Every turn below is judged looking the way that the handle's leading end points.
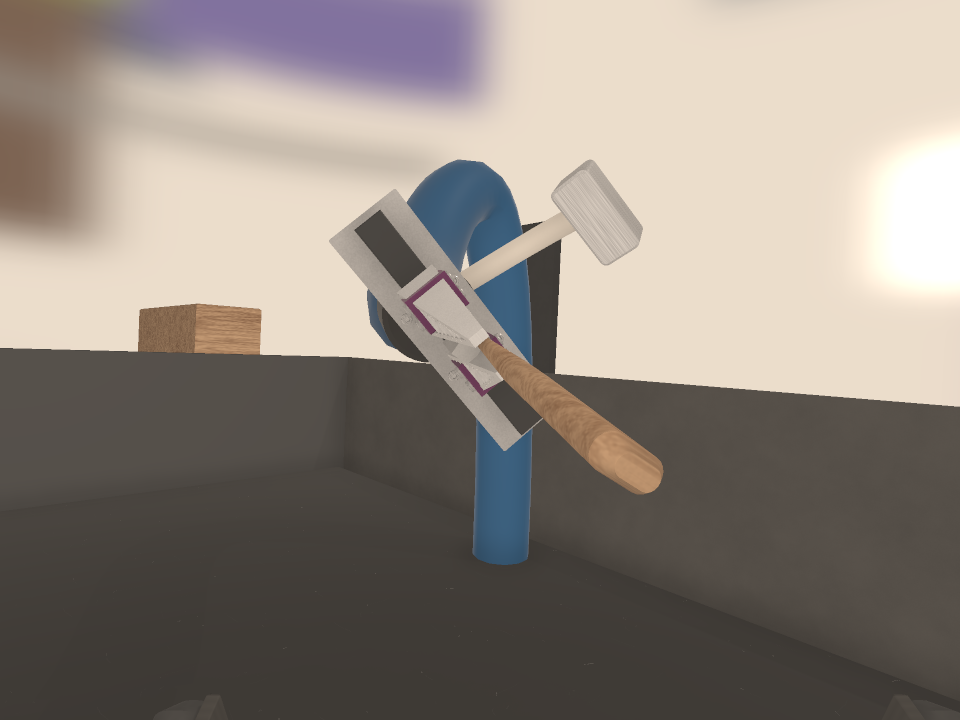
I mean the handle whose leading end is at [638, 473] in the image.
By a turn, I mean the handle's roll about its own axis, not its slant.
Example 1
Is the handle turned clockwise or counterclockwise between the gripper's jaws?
clockwise
